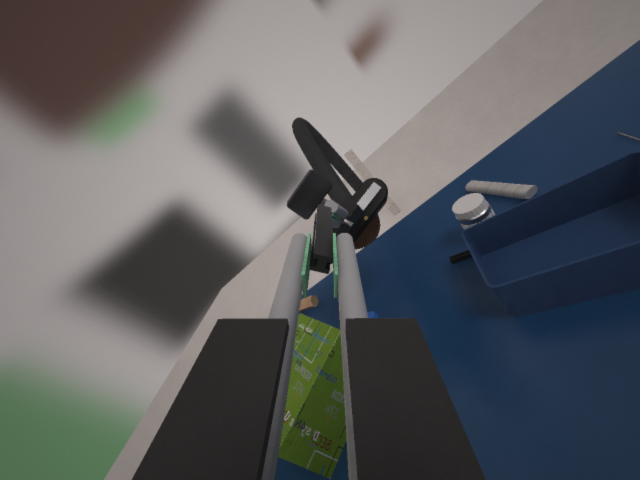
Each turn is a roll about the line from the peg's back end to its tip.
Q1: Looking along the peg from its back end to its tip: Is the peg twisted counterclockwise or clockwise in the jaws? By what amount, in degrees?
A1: 17° clockwise
